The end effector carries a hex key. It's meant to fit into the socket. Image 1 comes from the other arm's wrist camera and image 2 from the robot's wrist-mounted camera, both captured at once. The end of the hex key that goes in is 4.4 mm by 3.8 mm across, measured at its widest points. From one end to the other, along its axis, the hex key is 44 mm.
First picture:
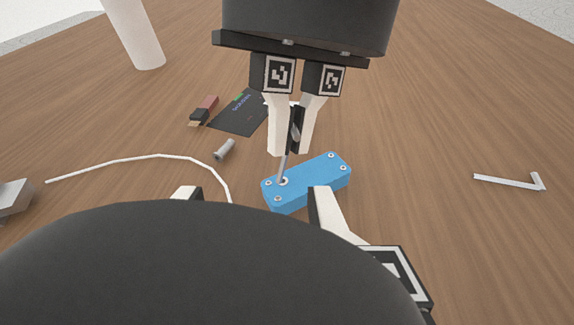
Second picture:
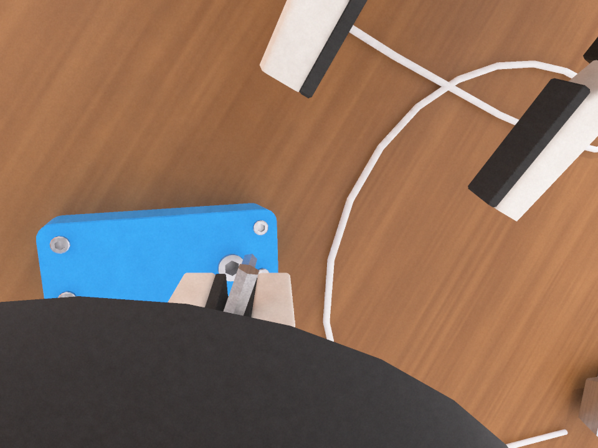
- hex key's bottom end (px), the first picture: x=278, y=182
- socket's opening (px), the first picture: x=282, y=180
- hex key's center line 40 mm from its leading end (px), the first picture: x=291, y=129
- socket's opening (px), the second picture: x=232, y=268
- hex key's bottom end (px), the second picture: x=249, y=260
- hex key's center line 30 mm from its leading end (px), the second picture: x=234, y=307
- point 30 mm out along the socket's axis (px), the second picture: x=258, y=302
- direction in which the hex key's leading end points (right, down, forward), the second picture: [0.01, -0.28, 0.96]
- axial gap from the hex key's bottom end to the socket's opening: 4.6 mm
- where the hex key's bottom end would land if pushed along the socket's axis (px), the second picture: x=246, y=256
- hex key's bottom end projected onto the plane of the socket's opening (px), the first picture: x=278, y=186

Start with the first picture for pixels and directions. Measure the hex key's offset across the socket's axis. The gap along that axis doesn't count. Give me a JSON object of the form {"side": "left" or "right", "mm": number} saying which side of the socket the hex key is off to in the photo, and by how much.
{"side": "left", "mm": 3.0}

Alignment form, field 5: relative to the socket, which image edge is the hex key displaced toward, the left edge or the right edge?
Left edge

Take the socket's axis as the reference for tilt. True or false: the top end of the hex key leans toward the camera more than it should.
False

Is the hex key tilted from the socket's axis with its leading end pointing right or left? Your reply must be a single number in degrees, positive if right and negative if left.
-17

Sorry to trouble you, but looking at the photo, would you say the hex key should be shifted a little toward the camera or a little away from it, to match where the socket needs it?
away

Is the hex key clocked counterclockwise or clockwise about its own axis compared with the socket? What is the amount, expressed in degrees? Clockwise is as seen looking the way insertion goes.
clockwise, 20°

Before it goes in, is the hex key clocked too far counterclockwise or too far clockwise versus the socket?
clockwise
